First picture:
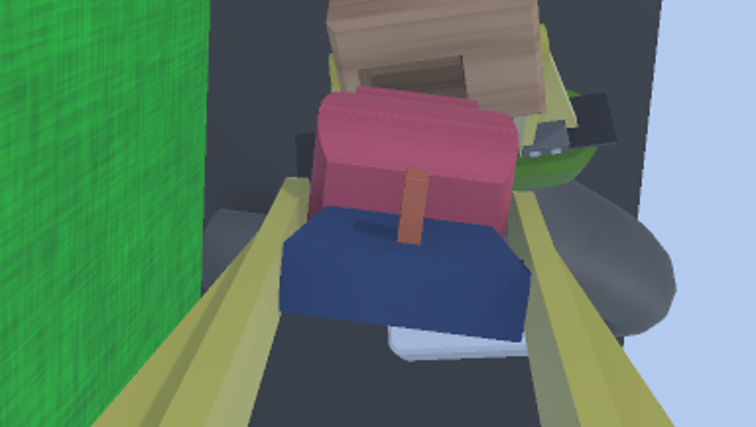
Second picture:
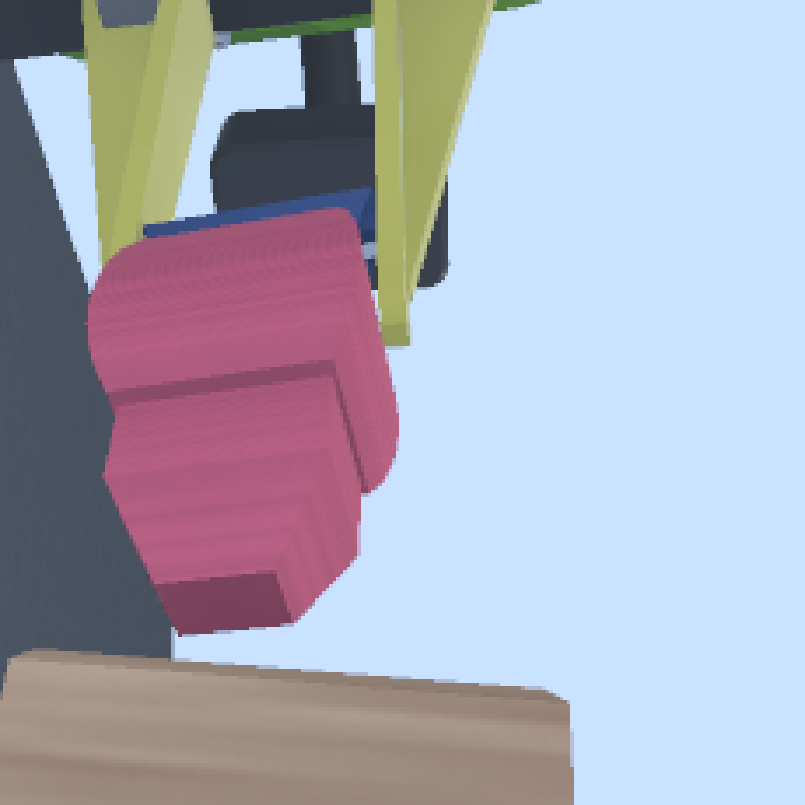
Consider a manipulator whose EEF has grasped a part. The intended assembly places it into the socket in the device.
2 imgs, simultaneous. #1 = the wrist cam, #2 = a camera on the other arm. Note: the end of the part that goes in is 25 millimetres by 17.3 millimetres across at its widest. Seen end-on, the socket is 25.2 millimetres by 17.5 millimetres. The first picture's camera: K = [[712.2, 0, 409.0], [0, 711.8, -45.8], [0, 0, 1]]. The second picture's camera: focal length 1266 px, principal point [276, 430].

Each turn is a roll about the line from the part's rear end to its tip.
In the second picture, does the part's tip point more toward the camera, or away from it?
Toward
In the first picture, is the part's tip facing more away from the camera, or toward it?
Away
